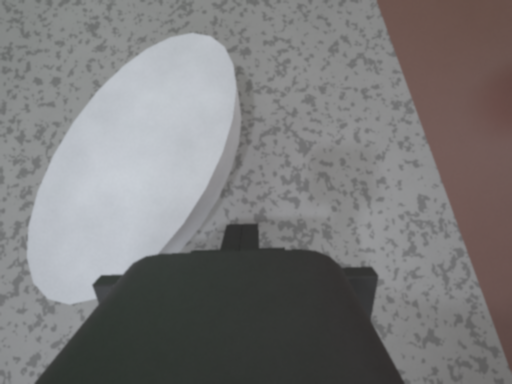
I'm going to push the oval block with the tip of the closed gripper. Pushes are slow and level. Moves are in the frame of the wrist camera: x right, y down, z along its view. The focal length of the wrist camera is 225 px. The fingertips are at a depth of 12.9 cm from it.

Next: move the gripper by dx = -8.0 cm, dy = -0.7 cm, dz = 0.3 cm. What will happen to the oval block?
It slides, and turns clockwise by about 35° (seen from above).

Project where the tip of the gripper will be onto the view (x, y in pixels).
(107, 222)
